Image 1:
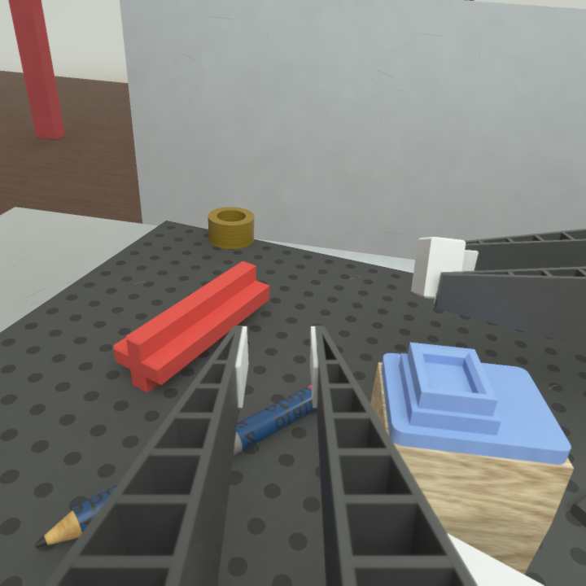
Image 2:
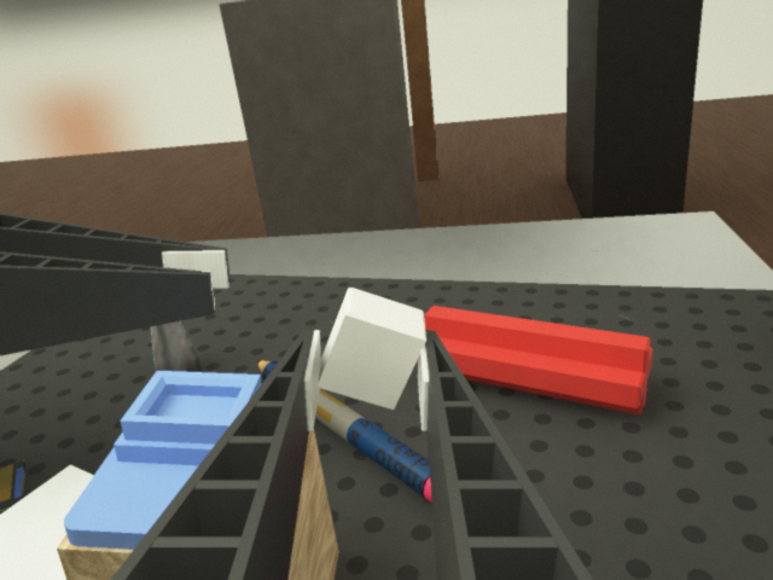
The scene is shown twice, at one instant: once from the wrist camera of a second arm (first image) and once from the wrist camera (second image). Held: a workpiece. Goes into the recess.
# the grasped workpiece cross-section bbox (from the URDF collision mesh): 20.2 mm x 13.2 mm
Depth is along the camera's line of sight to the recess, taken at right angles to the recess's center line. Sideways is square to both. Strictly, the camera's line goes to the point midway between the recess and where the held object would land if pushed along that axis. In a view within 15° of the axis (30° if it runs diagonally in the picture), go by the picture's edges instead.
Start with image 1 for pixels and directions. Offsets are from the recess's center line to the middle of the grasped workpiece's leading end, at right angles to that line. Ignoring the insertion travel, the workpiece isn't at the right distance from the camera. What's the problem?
It's too far from the camera.
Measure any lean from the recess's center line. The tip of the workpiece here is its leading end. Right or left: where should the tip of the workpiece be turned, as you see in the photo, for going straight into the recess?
left
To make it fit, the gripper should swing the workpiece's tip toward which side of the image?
Left
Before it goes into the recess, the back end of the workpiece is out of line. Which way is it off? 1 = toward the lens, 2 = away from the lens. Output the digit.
2
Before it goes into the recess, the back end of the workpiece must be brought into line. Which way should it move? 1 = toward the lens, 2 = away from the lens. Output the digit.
1
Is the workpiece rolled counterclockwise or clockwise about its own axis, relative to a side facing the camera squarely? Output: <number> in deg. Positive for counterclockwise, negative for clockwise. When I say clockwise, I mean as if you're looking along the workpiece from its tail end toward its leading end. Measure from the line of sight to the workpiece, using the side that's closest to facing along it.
17
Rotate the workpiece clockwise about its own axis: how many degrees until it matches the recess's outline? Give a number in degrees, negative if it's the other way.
4
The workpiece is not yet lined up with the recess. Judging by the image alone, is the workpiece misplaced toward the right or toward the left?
Toward the left
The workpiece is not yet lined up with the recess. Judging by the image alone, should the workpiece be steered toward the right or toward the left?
Toward the right
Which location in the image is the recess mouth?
[450, 368]
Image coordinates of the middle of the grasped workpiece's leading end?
[432, 297]
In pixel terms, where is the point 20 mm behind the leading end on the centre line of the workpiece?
[439, 247]
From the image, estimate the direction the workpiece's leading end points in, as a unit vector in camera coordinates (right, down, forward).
[-0.11, 0.99, 0.09]
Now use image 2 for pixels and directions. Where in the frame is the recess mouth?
[194, 396]
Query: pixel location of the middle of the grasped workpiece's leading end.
[355, 385]
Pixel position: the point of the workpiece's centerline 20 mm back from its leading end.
[382, 322]
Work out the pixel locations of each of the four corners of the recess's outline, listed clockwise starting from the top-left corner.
[165, 379], [241, 382], [225, 415], [143, 411]
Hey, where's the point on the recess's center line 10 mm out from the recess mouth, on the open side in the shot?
[189, 364]
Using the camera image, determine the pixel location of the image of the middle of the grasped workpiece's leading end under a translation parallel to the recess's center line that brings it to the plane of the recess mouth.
[356, 403]
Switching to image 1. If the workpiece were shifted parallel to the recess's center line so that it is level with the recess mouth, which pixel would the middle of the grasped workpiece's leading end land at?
[430, 309]
